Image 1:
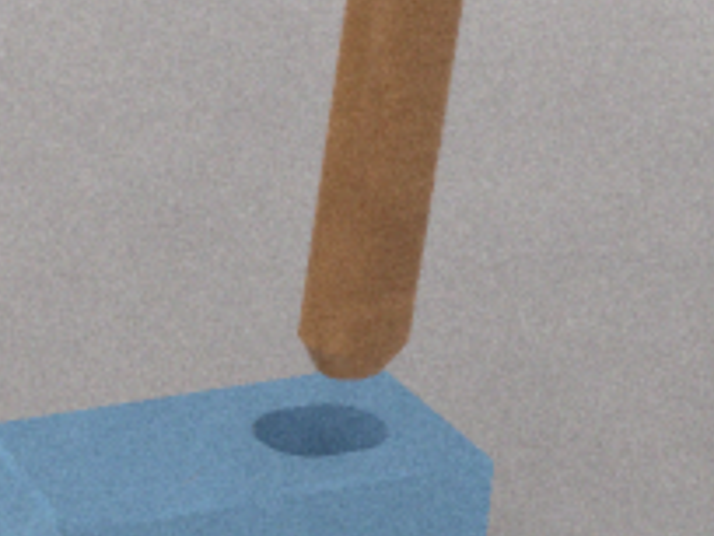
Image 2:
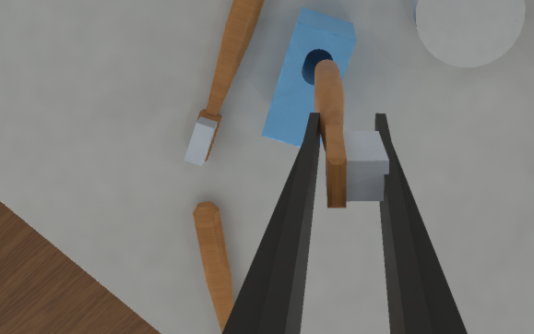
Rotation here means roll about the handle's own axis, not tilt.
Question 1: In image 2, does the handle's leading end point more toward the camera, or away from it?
away

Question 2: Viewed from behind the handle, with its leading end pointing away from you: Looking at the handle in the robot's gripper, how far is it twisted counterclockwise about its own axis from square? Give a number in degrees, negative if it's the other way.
0
